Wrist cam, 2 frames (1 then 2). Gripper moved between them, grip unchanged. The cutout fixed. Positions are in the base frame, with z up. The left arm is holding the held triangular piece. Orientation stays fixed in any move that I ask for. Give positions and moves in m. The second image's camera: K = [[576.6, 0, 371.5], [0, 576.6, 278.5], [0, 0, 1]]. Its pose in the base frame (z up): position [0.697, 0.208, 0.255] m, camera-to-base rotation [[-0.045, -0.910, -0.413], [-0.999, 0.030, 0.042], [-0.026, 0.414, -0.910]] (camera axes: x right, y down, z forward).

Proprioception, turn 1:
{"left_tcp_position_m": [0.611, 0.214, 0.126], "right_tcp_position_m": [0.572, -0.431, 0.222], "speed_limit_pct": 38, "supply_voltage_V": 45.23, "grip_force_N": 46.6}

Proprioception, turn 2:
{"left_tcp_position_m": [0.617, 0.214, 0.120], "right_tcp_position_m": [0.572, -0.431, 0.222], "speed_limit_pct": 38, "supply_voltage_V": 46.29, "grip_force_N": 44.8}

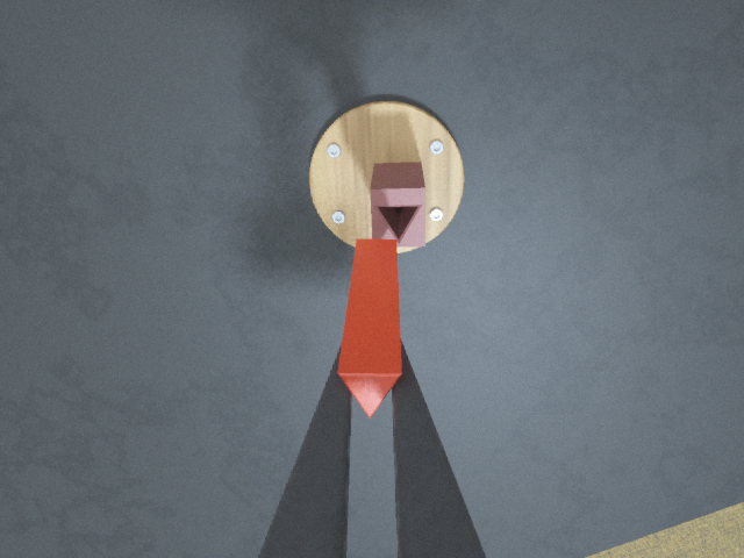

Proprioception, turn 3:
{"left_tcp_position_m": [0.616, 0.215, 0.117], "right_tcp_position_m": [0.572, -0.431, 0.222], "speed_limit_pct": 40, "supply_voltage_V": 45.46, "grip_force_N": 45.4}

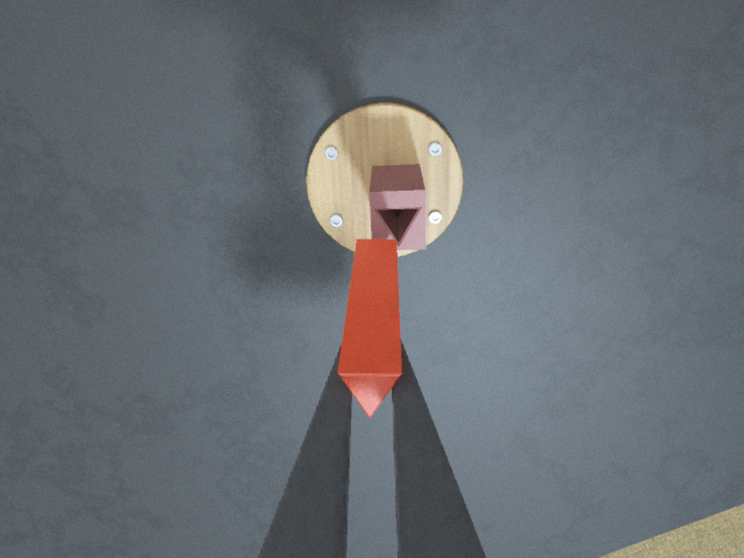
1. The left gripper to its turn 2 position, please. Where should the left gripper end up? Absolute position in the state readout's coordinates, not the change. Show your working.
Now at [0.616, 0.215, 0.117]
Move by [0.001, -0.001, 0.003]
x: 0.616 + 0.001 = 0.617
y: 0.215 - 0.001 = 0.214
z: 0.117 + 0.003 = 0.120
Answer: [0.617, 0.214, 0.120]
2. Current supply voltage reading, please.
45.46 V
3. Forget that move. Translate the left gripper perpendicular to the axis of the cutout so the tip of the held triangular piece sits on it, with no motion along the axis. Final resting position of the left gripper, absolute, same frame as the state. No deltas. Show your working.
Now at [0.616, 0.215, 0.117]
Move by [0.009, -0.008, 0.000]
x: 0.616 + 0.009 = 0.625
y: 0.215 - 0.008 = 0.207
z: 0.117 + 0.000 = 0.117
Answer: [0.625, 0.207, 0.117]
